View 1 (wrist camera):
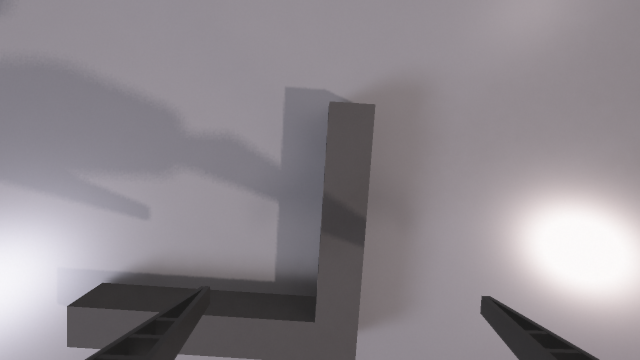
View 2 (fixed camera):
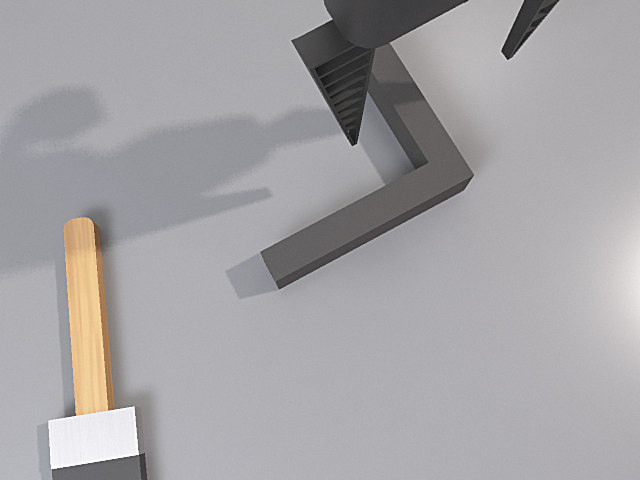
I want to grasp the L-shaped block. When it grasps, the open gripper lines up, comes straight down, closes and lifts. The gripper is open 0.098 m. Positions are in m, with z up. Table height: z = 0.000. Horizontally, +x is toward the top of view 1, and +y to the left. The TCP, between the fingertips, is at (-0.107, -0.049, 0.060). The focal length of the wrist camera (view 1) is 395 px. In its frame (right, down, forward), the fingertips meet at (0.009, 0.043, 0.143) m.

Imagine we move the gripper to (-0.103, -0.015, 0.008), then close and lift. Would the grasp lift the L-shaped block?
Yes
